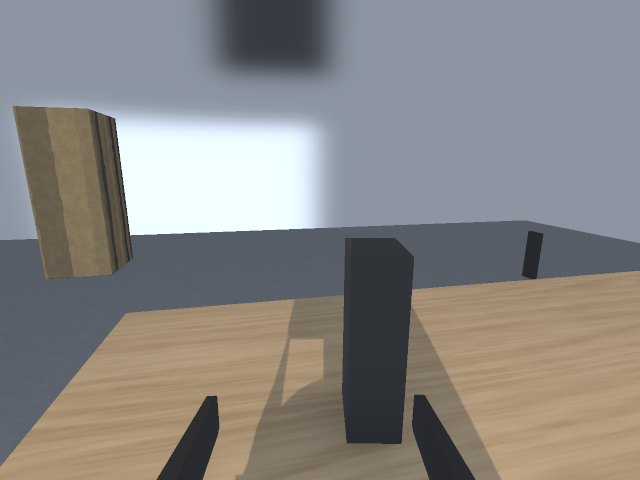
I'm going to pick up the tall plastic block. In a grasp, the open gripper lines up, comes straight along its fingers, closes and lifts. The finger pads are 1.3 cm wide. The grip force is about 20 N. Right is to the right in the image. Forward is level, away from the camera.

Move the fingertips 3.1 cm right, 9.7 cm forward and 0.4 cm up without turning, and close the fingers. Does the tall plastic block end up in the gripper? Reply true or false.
true

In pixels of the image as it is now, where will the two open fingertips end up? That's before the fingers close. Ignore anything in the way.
(323, 282) and (420, 282)

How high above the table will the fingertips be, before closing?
8.2 cm

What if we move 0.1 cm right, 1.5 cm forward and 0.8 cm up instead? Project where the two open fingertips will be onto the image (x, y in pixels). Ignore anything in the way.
(234, 357) and (406, 356)

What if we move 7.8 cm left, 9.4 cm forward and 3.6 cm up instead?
(122, 226) and (226, 226)
